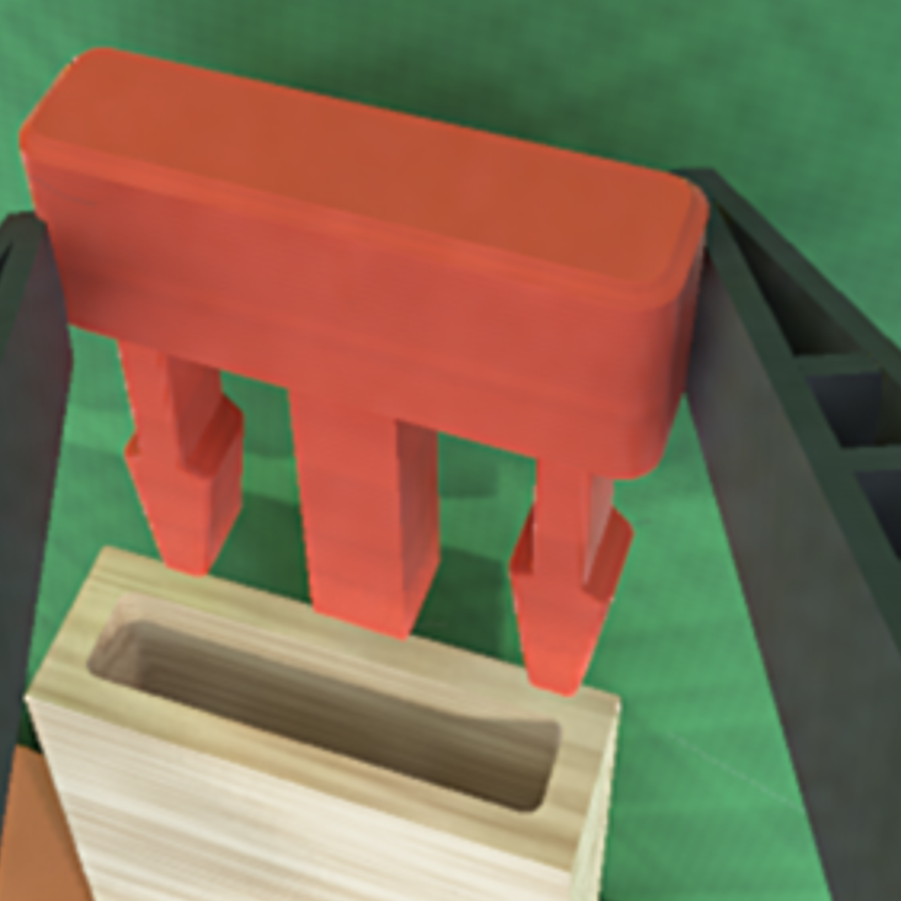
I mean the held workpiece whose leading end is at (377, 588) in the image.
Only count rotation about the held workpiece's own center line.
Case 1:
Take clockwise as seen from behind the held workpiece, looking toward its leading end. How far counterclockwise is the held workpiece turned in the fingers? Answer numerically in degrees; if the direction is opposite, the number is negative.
-24
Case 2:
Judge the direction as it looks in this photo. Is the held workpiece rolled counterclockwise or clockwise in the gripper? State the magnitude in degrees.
24 degrees clockwise
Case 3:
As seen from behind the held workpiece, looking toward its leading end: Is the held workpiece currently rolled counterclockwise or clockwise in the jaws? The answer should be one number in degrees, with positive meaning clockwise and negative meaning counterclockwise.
+24
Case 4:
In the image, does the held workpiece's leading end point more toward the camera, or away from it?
Away
